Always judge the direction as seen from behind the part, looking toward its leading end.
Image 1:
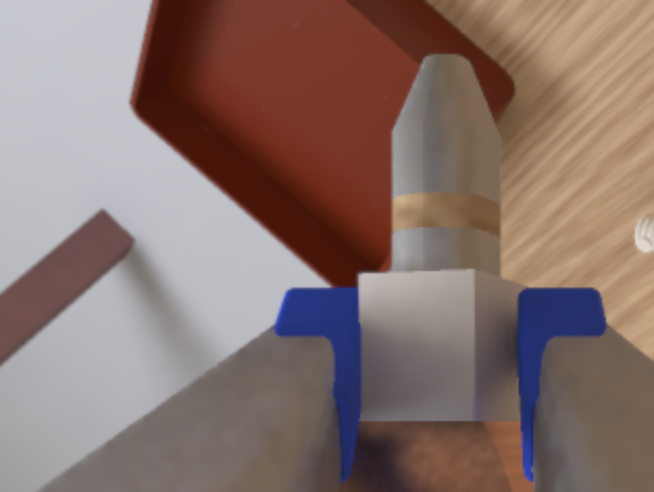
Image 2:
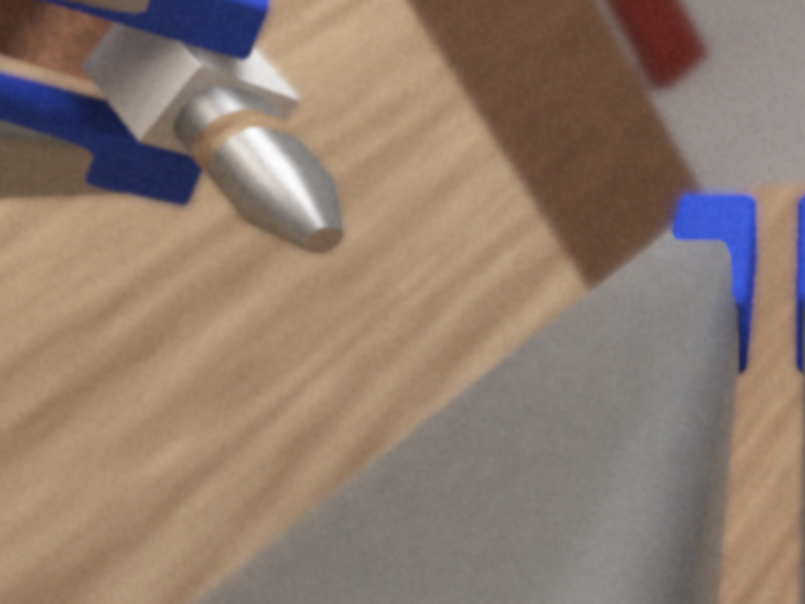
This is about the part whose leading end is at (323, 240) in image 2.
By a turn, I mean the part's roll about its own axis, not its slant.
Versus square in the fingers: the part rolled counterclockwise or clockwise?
Counterclockwise
